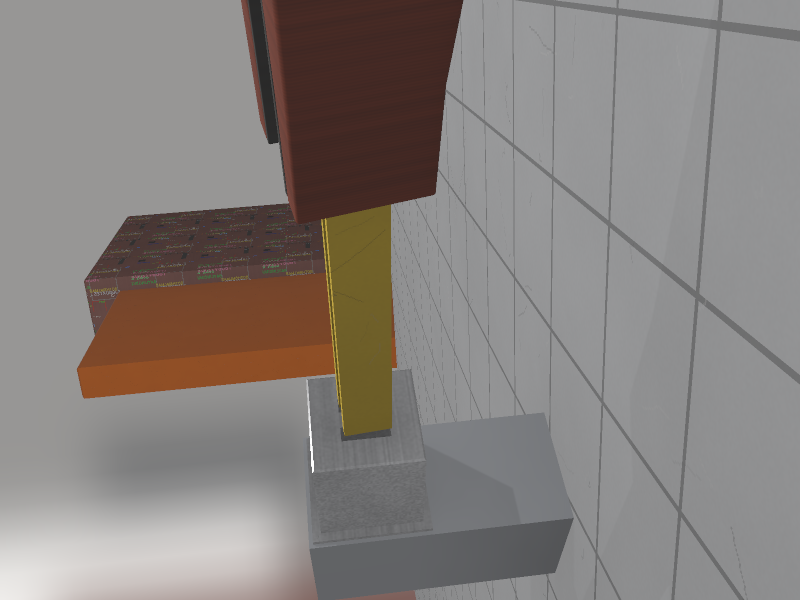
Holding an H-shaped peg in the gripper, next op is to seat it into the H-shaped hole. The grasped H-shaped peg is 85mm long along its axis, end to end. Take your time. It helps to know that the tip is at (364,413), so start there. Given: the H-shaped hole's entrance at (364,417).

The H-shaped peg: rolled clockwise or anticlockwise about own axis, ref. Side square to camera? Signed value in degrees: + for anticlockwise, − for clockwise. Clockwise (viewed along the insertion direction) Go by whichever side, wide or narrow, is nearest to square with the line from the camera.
7
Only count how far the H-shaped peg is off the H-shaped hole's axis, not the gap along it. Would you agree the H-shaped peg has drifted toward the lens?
Yes
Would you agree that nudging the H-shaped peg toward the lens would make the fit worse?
Yes
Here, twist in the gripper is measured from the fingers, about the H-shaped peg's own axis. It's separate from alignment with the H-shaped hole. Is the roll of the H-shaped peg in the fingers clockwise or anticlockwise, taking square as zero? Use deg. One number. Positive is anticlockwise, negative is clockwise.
-7
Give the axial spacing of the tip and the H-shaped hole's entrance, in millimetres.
4.0 mm
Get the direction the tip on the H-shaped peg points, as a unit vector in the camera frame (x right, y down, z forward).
[0.00, 0.66, 0.75]
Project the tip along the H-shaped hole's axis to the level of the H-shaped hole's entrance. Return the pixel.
(364,424)
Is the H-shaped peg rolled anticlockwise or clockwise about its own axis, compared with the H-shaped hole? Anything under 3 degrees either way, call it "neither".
anticlockwise
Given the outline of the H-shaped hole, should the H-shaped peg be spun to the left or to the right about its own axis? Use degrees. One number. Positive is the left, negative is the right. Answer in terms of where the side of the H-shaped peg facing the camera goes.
4
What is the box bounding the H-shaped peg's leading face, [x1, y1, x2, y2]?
[341, 393, 388, 434]
